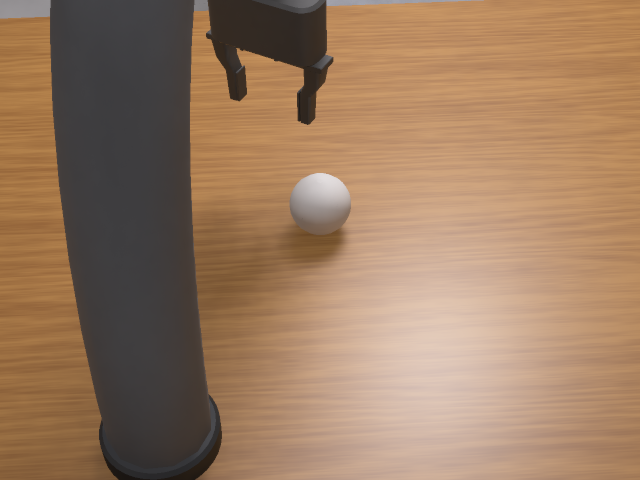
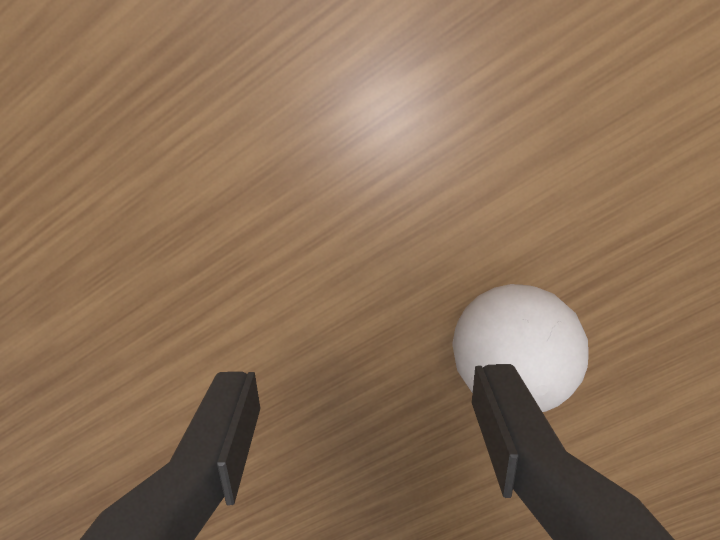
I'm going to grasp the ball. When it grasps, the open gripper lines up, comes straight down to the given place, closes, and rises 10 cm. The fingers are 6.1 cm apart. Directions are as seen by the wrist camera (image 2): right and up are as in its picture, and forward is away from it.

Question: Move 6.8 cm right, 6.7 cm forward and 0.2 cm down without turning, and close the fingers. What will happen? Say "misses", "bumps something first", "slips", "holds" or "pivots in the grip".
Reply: holds
